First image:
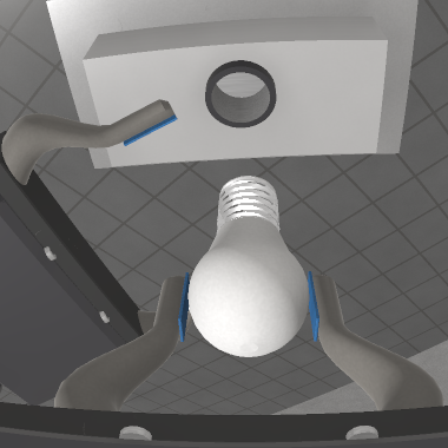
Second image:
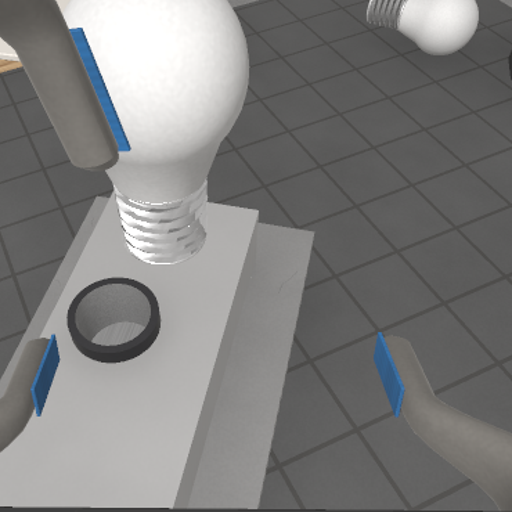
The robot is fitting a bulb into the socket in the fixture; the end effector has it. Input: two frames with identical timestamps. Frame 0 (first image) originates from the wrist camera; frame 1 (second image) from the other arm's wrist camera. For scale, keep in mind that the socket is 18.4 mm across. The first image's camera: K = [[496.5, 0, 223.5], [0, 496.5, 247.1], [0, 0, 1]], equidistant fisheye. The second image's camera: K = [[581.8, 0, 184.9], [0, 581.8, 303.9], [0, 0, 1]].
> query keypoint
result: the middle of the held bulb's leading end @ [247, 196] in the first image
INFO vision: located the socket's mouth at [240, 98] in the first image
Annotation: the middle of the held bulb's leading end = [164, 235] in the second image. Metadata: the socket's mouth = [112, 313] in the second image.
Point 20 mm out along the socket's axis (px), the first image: [240, 132]
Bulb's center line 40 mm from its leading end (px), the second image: [148, 42]
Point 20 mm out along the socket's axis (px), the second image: [99, 259]
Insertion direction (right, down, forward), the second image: [0.05, 0.59, 0.81]
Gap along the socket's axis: 30.2 mm
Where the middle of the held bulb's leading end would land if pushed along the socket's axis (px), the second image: [174, 322]
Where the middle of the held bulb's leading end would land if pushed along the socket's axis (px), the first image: [247, 138]

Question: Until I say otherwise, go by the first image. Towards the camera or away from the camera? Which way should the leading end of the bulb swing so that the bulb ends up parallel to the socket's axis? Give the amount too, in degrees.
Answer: Away, 1°

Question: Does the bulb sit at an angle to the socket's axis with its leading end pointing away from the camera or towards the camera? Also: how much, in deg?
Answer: Towards, 1°

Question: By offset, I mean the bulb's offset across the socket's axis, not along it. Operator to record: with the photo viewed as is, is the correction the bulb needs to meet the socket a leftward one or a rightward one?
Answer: Leftward

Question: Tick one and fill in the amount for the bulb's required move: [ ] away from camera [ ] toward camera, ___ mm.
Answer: Toward camera, 15.2 mm

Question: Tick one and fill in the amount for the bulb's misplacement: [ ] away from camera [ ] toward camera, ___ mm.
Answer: Away from camera, 15.2 mm

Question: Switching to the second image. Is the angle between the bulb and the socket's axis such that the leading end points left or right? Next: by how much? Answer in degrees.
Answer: Left, 1°

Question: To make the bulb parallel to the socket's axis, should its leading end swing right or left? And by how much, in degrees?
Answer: Right, 1°
